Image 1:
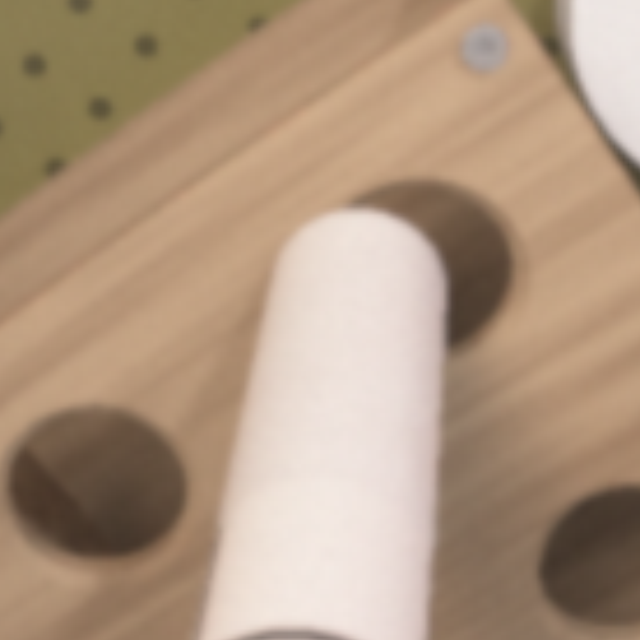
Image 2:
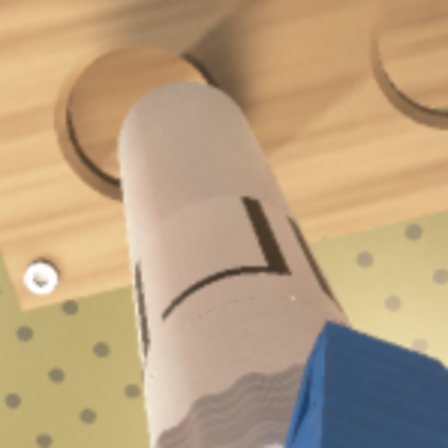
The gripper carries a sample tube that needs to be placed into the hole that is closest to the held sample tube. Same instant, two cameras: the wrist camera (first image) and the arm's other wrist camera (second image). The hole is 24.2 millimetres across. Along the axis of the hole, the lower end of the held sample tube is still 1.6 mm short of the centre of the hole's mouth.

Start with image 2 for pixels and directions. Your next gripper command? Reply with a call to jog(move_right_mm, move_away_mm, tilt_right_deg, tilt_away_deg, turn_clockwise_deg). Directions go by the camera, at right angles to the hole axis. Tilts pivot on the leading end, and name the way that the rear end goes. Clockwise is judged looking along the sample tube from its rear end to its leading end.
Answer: jog(-7.6, -1.0, -7, 5, 0)
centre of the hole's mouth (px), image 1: [420, 282]
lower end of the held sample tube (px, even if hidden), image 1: [359, 284]
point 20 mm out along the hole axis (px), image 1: [436, 343]
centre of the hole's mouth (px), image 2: [141, 123]
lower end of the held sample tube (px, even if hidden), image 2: [185, 145]
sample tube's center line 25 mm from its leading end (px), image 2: [198, 191]
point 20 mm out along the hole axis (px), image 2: [127, 164]
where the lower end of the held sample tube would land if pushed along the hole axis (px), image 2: [185, 142]
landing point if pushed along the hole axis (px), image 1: [358, 279]

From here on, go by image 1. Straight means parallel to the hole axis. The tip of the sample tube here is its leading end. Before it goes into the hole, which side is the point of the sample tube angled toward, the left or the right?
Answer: It's angled toward the right.
